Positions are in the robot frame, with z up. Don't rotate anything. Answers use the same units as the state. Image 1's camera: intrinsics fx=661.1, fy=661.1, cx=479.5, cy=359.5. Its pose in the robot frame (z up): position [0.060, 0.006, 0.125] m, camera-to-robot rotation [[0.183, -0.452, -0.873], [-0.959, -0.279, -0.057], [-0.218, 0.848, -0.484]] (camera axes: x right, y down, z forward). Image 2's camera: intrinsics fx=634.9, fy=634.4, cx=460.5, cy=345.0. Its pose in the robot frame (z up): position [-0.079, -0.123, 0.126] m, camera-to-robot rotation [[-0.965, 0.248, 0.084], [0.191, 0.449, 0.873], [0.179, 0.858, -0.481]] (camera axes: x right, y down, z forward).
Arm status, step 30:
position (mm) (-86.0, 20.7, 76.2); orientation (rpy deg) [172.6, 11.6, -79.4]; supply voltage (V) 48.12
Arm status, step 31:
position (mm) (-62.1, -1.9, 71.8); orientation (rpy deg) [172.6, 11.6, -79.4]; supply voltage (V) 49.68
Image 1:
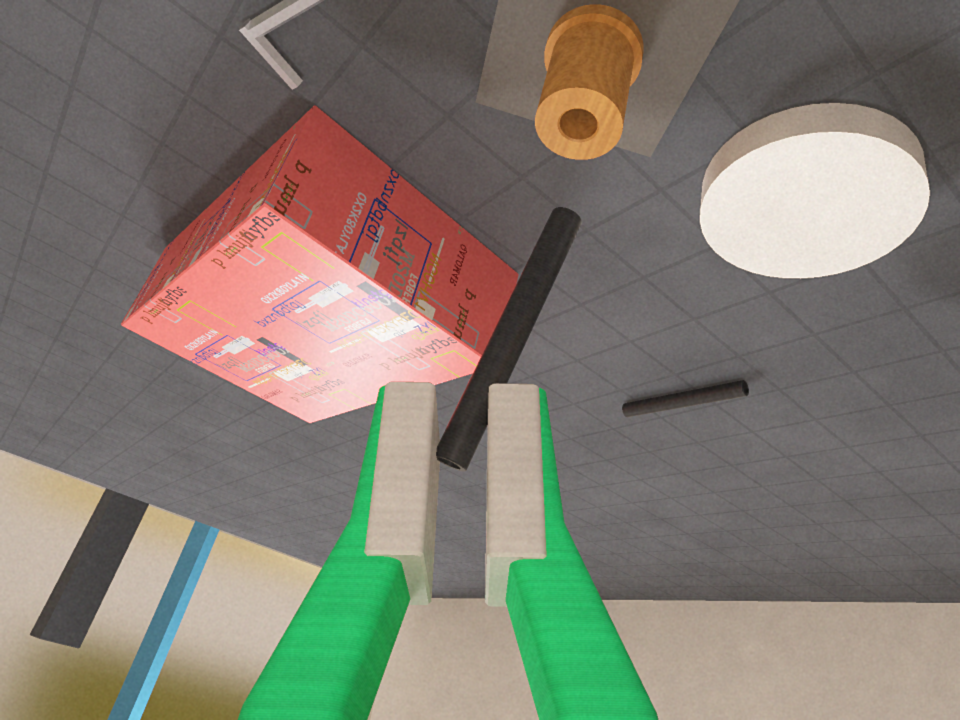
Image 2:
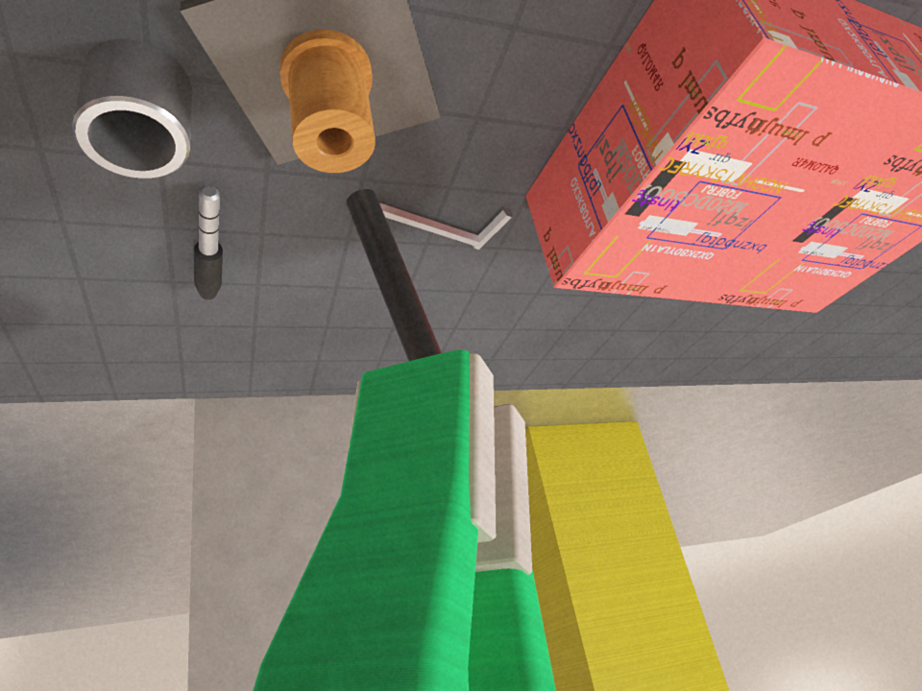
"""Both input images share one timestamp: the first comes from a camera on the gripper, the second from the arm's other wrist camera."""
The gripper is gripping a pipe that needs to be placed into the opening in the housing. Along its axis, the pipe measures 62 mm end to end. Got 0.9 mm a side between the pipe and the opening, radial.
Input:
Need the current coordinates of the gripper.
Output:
(-62.1, -1.9, 71.8)
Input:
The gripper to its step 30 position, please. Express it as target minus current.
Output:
(-23.9, 22.6, 4.4)
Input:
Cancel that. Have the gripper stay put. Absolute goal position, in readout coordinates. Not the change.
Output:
(-62.1, -1.9, 71.8)
